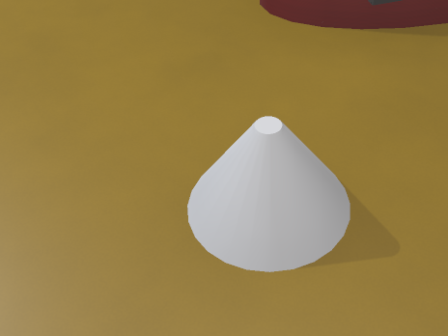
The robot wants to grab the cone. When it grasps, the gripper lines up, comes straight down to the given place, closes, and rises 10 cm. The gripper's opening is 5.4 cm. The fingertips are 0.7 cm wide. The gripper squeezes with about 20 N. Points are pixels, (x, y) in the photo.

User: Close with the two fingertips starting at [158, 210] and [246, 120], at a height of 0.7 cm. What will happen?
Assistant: A finger catches its edge, and pushes it aside.
